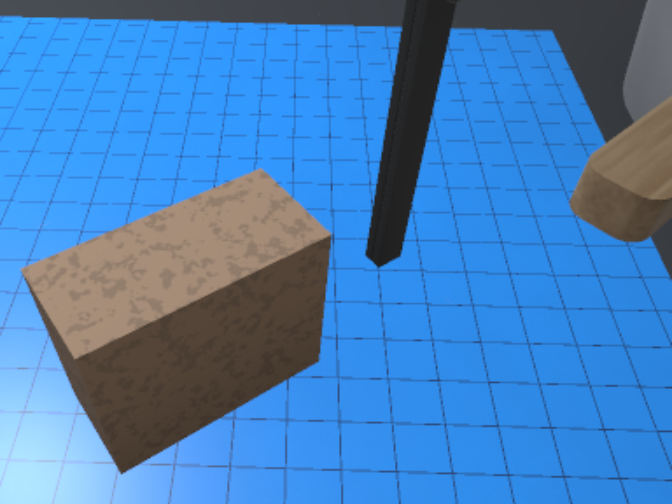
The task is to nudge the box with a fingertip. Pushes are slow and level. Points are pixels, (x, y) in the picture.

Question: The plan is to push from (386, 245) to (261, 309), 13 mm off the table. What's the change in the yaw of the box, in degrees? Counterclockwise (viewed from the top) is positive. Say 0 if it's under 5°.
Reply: 0
